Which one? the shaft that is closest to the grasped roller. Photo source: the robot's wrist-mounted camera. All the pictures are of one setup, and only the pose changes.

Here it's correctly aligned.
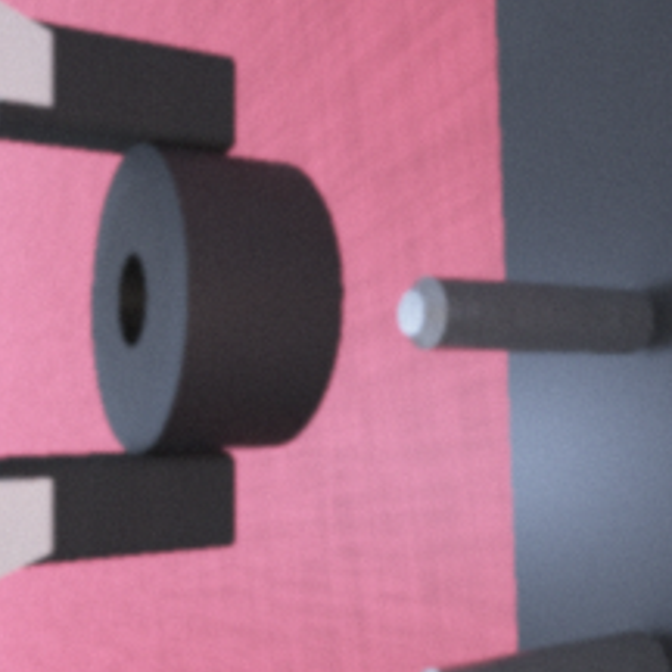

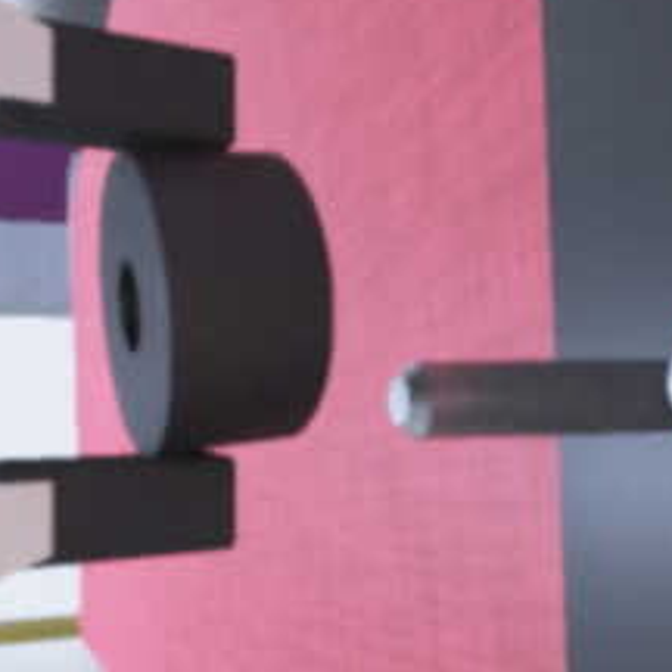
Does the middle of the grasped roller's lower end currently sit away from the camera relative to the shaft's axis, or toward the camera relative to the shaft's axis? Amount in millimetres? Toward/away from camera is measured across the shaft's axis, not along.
3 mm away
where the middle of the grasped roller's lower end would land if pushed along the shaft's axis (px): (388, 299)
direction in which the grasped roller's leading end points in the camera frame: [0.91, -0.10, 0.40]
